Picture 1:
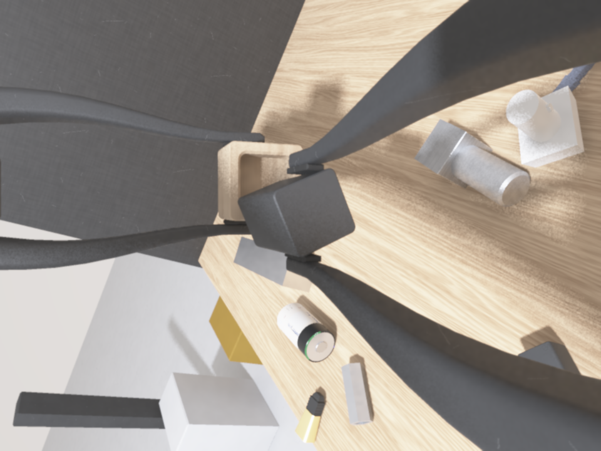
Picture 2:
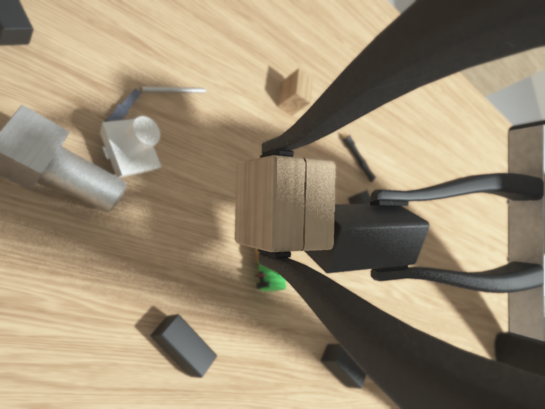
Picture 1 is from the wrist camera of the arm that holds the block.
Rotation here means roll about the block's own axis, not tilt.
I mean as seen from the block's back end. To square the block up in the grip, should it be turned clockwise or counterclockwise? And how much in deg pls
24.5° clockwise
